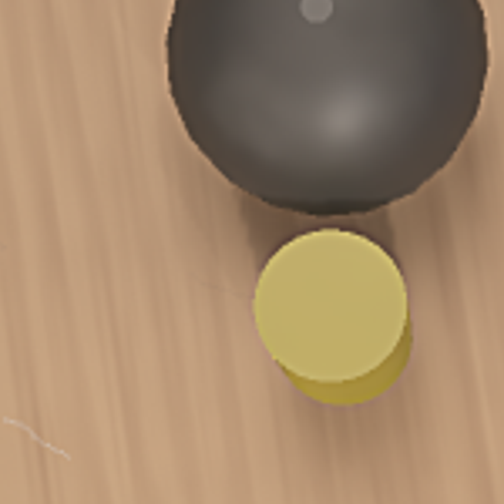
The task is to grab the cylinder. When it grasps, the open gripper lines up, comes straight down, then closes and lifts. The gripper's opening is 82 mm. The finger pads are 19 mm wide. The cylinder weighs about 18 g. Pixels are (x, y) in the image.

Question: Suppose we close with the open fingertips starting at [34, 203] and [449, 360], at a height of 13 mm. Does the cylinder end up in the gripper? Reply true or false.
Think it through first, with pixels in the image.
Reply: Way in: clear.
The fingers overlap it by 25 mm from their tips.
Width at the pads: 25 mm
Once gripped, the pads press on it head-on.
Weight: about 18 g
Center of mass: [337, 321], 2 mm horizontally from the middle of where it's gripped
The pads can hold that.
Answer: true
